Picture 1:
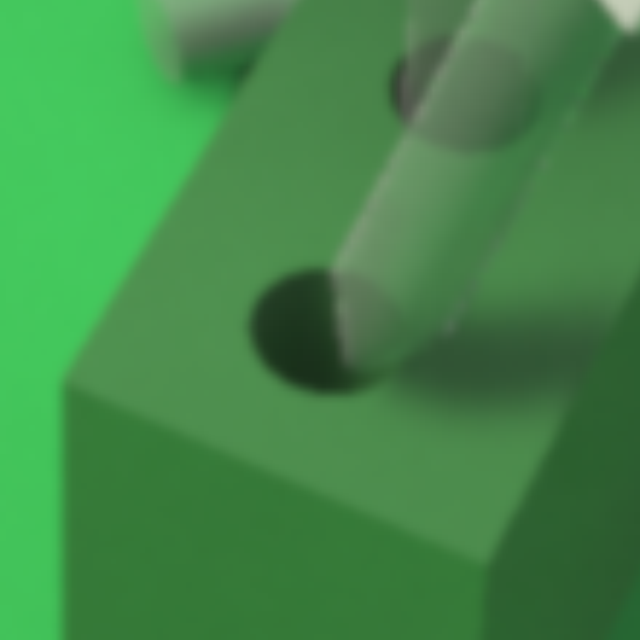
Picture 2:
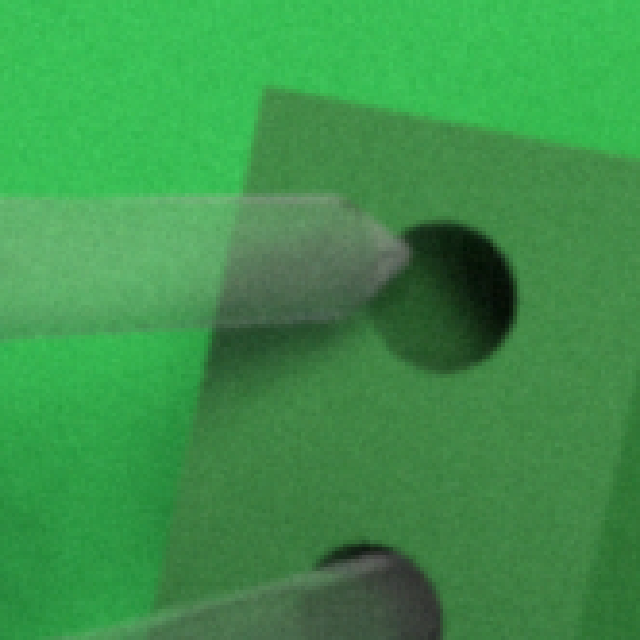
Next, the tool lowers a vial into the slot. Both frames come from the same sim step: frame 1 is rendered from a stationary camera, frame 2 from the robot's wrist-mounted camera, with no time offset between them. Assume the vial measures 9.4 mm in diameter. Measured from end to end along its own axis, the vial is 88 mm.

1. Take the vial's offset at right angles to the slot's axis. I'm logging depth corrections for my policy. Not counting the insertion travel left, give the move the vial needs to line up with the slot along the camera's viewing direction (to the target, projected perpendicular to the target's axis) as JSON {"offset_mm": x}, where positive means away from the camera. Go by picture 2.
{"offset_mm": -3.0}

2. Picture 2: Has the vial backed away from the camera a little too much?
Yes

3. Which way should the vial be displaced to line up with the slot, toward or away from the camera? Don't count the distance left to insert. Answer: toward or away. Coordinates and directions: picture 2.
toward

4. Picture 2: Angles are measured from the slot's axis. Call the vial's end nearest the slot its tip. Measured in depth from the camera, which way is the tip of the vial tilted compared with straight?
Toward the camera

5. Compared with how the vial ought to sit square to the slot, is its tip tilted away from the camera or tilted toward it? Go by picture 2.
Toward it

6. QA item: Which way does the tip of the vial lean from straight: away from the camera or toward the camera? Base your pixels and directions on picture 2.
The tip leans 16° toward the camera.

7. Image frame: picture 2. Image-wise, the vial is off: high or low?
High

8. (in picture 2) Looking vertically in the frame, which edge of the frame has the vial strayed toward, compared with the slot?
The top edge

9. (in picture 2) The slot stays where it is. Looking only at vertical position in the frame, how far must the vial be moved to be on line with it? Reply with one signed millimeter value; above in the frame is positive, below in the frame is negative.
-3.2 mm

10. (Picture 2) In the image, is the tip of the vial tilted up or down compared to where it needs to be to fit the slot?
up

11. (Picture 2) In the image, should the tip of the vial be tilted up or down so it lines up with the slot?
down

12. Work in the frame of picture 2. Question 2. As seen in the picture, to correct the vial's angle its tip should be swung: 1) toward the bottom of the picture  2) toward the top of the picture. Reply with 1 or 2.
1
